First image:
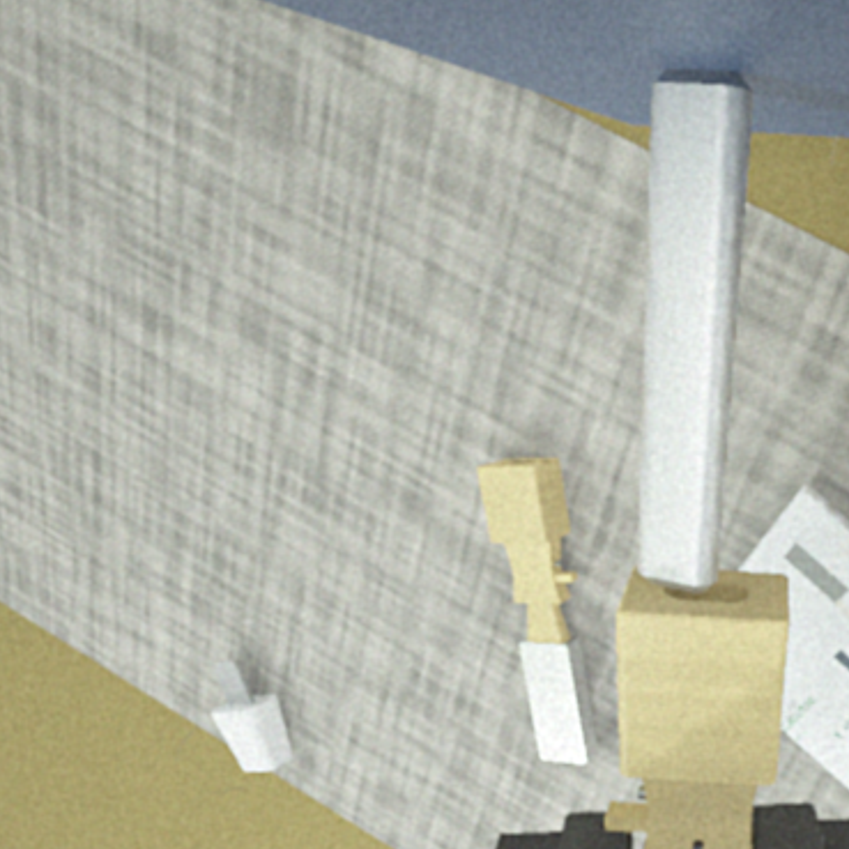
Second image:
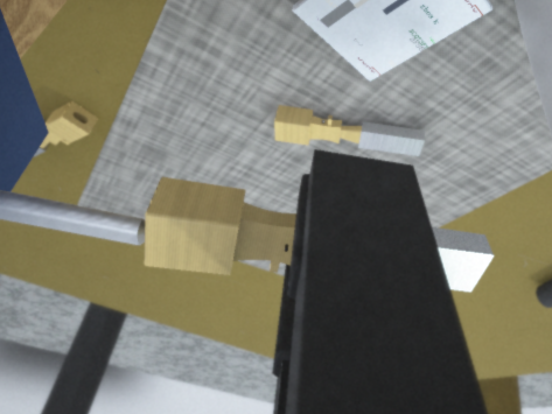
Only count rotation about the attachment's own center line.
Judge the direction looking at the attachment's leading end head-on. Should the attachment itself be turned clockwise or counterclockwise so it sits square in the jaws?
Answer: counterclockwise
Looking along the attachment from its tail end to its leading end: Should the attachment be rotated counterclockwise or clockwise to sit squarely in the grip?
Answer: clockwise
